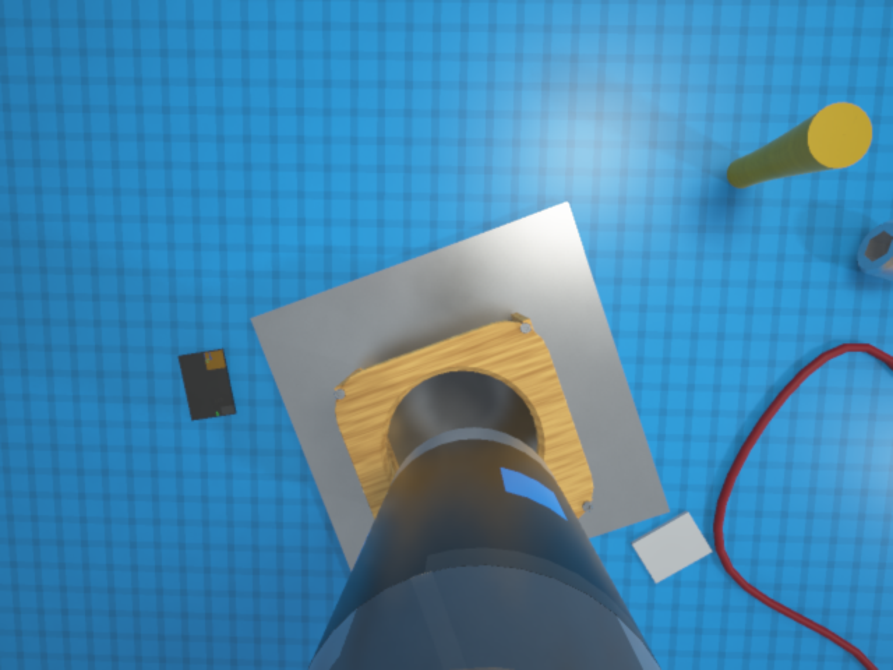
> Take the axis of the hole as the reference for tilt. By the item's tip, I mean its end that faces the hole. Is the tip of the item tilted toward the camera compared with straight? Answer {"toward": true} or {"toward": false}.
{"toward": false}
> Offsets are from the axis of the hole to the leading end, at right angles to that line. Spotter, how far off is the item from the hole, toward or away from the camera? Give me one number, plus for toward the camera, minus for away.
-13 mm
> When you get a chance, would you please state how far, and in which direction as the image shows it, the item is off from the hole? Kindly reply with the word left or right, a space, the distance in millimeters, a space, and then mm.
right 3 mm
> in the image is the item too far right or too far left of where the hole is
too far right
